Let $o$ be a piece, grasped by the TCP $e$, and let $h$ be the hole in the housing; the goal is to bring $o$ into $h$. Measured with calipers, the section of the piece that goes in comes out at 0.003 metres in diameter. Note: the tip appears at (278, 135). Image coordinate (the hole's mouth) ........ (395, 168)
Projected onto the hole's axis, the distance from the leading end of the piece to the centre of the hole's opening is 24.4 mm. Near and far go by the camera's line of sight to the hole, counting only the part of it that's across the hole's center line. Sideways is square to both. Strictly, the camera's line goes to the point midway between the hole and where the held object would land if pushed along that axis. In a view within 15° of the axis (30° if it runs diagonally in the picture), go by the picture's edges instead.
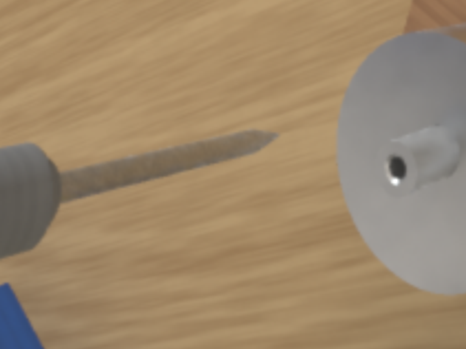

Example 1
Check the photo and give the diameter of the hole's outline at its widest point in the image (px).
24
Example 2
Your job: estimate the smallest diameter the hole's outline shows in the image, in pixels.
17
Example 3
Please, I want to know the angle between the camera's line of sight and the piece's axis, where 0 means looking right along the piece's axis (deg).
48
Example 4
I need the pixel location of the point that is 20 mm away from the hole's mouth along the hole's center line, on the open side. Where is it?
(307, 204)
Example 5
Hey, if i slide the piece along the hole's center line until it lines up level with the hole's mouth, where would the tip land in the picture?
(388, 103)
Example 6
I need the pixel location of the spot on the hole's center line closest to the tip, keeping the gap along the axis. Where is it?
(284, 213)
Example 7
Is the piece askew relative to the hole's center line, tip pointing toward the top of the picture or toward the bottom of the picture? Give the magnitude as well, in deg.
2 deg down
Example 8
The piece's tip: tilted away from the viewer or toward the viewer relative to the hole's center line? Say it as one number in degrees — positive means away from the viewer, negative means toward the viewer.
-1
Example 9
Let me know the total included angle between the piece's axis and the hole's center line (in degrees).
2
